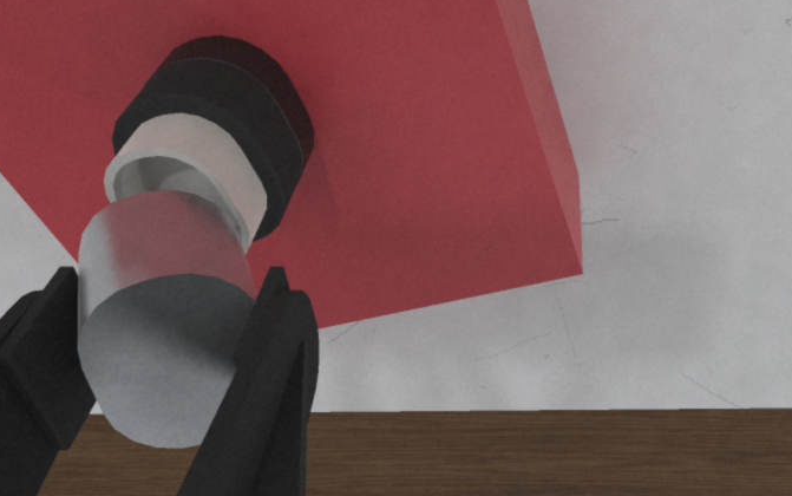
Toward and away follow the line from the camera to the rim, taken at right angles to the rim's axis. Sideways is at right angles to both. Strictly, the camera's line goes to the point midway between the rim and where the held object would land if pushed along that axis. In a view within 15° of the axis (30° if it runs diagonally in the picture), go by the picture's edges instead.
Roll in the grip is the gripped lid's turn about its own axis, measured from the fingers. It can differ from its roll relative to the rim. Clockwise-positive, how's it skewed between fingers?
-1.7°

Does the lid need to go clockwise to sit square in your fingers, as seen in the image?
Yes

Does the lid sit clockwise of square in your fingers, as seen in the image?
No

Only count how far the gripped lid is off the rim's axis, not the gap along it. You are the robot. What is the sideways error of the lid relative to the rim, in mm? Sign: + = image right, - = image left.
+4 mm

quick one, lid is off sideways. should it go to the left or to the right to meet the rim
to the left

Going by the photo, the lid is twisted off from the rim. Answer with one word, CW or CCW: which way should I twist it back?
CCW

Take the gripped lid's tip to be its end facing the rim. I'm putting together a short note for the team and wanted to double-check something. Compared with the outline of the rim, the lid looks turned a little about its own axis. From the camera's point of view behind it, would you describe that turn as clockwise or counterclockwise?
Clockwise

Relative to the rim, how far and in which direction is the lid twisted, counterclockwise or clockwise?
It's twisted 15.1° clockwise.

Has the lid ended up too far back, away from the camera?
Yes

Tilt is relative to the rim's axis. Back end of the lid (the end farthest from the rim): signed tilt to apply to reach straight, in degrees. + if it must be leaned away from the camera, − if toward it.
21.8°

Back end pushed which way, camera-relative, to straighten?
Away from the camera.

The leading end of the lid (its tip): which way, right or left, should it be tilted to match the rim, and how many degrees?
Right, 15.8°
